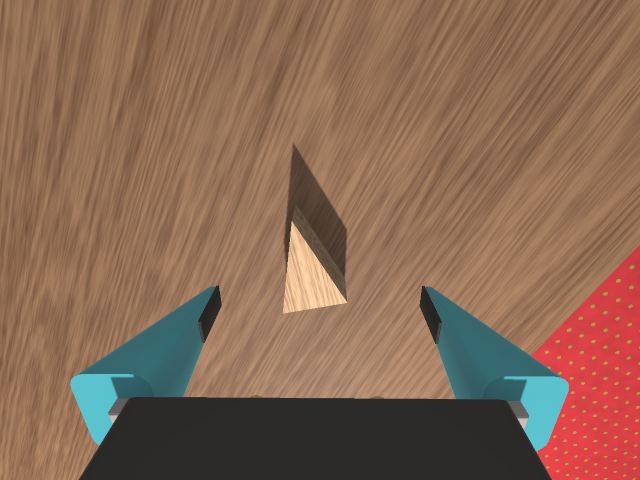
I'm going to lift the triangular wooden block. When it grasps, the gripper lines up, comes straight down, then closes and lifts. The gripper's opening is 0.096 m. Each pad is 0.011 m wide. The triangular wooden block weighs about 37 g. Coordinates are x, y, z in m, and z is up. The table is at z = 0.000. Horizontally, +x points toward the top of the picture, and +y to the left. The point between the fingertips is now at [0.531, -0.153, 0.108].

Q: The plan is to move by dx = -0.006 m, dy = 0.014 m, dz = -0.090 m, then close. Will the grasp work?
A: Yes
